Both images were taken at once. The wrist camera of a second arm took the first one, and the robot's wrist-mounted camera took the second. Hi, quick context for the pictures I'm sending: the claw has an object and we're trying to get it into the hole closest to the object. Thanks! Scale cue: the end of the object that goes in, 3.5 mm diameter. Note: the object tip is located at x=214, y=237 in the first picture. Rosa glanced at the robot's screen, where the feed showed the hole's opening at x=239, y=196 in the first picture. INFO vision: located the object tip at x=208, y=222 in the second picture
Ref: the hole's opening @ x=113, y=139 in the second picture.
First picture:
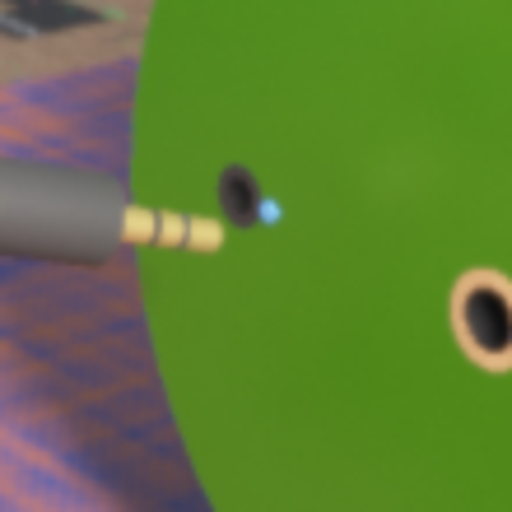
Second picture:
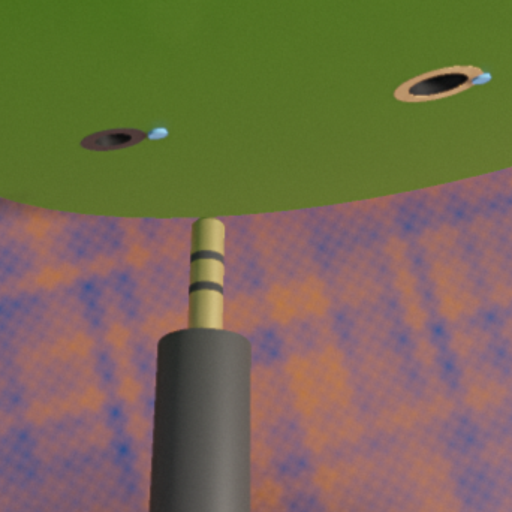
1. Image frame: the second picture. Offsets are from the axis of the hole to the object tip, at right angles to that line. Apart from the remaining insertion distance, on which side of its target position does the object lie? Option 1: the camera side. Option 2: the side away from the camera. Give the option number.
1

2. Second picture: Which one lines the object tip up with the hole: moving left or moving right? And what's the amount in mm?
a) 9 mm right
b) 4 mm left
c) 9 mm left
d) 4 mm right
c

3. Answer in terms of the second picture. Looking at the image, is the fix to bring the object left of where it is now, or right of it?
The fix is to bring it left.

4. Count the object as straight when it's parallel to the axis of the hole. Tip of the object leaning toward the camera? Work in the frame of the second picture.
No

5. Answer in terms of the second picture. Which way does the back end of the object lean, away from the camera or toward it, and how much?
Toward the camera, 15.6 degrees.

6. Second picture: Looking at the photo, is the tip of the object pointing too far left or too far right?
It's pointing too far right.

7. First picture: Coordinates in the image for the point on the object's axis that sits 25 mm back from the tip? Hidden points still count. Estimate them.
x=2, y=206

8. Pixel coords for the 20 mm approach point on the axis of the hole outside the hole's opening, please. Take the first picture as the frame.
x=93, y=234

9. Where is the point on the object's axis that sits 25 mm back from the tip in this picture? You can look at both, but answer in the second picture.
x=201, y=454

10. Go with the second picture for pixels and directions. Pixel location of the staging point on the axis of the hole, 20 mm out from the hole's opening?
x=141, y=319

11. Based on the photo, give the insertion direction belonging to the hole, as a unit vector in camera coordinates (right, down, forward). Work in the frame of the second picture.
[-0.18, -0.96, 0.22]

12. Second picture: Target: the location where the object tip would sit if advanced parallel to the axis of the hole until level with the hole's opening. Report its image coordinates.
x=190, y=123

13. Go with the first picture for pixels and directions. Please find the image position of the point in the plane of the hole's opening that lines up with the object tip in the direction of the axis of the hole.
x=294, y=215
